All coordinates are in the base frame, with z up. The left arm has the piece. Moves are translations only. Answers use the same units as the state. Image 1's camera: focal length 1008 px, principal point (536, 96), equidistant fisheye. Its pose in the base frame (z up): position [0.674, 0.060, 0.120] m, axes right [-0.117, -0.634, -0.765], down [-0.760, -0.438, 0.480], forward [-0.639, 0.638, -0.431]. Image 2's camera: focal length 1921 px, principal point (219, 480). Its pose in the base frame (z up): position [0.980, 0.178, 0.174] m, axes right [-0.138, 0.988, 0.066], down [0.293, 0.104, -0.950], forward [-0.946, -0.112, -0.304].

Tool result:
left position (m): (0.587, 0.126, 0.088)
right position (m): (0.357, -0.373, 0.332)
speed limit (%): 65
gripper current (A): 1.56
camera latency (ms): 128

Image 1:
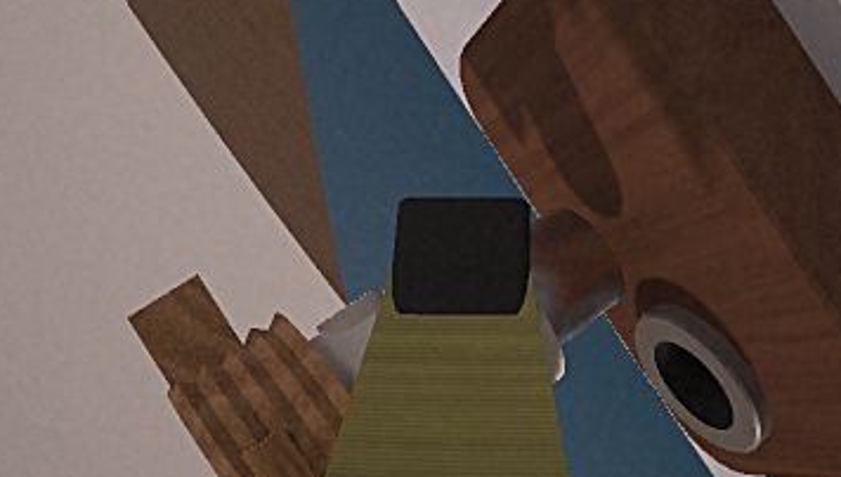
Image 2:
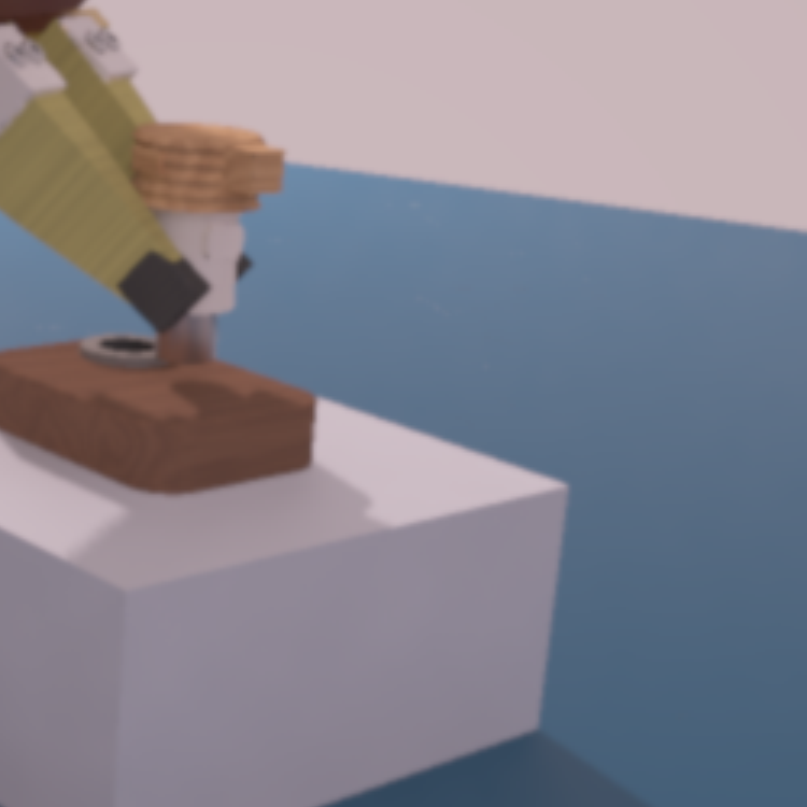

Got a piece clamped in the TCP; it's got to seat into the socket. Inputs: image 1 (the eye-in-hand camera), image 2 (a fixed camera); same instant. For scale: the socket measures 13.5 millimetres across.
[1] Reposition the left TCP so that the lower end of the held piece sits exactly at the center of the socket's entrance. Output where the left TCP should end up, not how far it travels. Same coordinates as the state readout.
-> (0.573, 0.111, 0.086)
